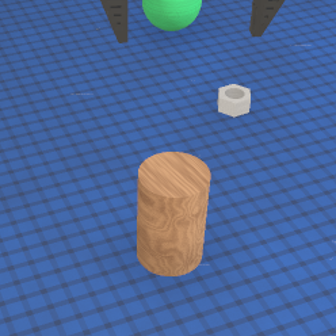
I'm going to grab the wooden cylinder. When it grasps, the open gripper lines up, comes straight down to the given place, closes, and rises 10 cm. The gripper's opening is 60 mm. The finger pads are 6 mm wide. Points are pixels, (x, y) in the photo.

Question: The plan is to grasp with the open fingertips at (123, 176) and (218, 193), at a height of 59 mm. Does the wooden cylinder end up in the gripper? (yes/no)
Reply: yes
